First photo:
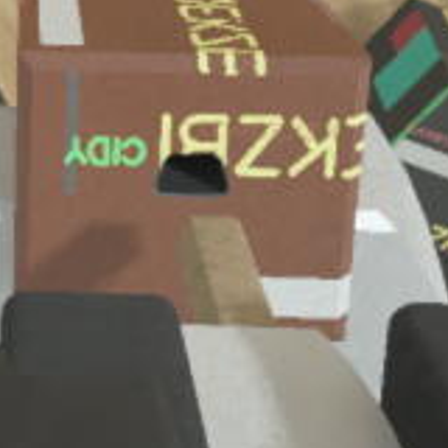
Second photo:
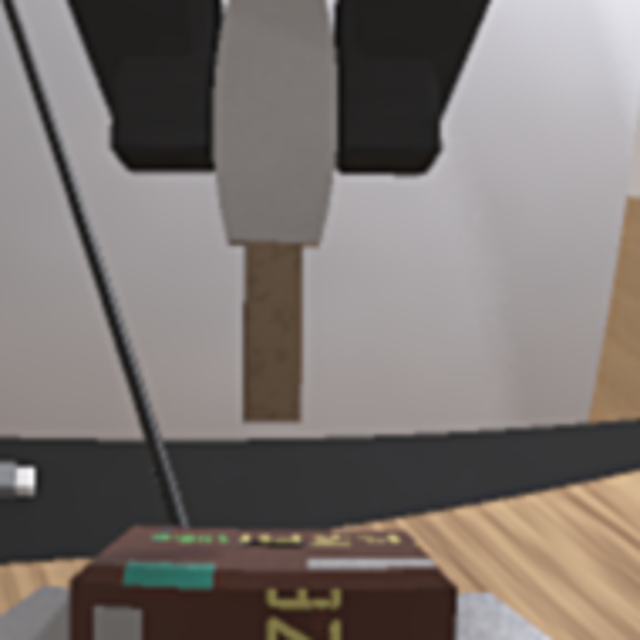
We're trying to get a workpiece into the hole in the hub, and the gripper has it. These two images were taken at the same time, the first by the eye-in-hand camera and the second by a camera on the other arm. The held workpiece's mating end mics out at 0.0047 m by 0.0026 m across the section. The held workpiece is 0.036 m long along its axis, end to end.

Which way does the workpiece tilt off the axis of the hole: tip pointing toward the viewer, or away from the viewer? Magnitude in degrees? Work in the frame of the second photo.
0.0°
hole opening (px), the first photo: (192, 175)
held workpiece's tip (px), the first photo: (211, 233)
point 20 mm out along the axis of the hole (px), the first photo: (236, 312)
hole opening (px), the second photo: (271, 543)
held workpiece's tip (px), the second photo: (272, 422)
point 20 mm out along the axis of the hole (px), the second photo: (273, 292)
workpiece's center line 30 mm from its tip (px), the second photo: (276, 57)
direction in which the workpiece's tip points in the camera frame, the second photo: [-0.01, 0.97, -0.25]
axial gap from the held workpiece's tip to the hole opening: 9.7 mm
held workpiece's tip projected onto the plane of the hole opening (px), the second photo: (271, 543)
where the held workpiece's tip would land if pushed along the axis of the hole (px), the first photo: (192, 175)
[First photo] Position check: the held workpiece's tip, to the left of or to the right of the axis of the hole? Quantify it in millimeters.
0.0 mm
